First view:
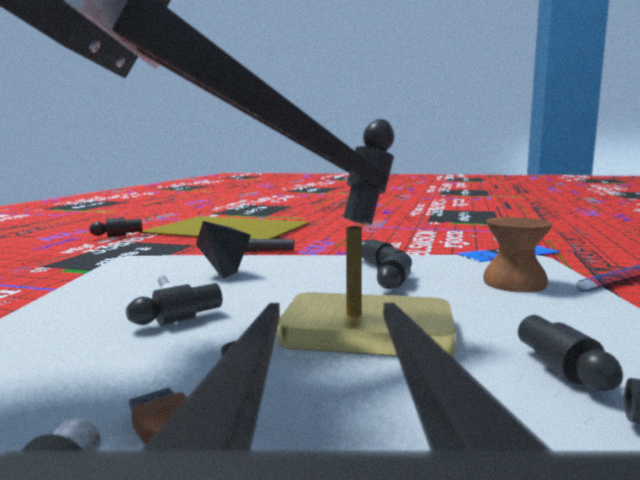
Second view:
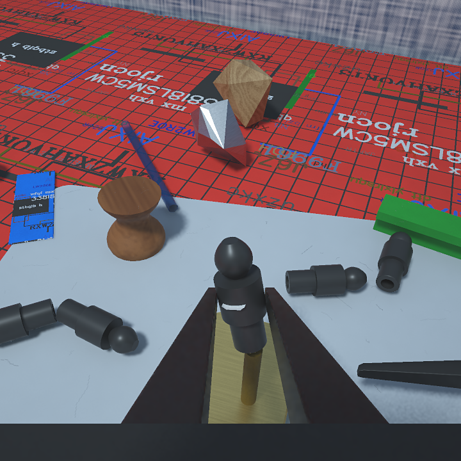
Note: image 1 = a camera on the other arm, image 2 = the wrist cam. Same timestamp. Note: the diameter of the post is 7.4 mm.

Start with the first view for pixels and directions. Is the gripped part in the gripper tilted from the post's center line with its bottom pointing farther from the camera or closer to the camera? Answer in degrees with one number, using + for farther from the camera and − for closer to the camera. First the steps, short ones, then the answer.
If it were straight, the gripped part would be seen about 81° from end-on
It's seen about 95° from end-on
Its top leans 95 - 81 = 14° farther from the camera, so its bottom points closer to the camera
So: -14

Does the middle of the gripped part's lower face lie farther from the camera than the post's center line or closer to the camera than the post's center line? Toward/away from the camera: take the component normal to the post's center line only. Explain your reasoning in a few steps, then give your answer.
The first view: bottom at (357, 221), post at (354, 227)
The second view: bottom at (250, 342), post at (253, 349)
Let g be the gap along the axis, d the offset away from the first view's camera, and s the offset to the right in the first view
s ≈ 1.5 mm
In the first view it looks 2.7 mm out along the axis: 0.98 g + 0.18 d = 2.7
In the second view it looks -1.7 mm across the axis (right is positive): -1.0 d + 0.04 s = -1.7
Solving: g = 2.4 mm, d = 1.8 mm
So: farther

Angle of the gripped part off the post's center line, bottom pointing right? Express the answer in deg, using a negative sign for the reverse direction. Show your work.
Bottom at (357, 221)
30 mm back along its center line: (373, 158)
If it were straight, that would be at (357, 155)
The difference has a component of 16.0 px right
At about 2.21 px/mm, that's 16.0 / 2.21 = 7.2 mm
Its top leans asin(7.2 / 30) = 14° that way, so its bottom points left
So: -14

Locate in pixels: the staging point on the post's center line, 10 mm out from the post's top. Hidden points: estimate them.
(354, 205)

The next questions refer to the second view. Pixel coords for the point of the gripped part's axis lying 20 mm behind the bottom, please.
(242, 302)

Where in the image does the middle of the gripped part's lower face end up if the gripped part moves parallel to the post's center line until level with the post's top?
(250, 345)

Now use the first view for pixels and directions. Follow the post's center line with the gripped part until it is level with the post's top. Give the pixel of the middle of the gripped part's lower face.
(357, 226)
